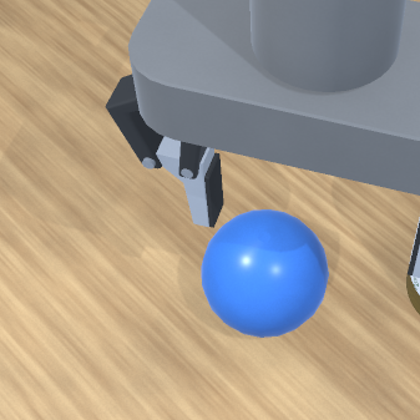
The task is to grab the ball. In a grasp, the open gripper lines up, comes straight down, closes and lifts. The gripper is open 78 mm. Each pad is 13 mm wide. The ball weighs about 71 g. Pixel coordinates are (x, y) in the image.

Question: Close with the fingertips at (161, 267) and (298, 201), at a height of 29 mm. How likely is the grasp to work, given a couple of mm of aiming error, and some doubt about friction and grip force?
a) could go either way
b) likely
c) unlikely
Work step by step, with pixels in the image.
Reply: Way in: clear.
The fingers overlap it by 21 mm from their tips.
They meet a corner or a slope.
That's too steep for friction to hold.
Answer: c
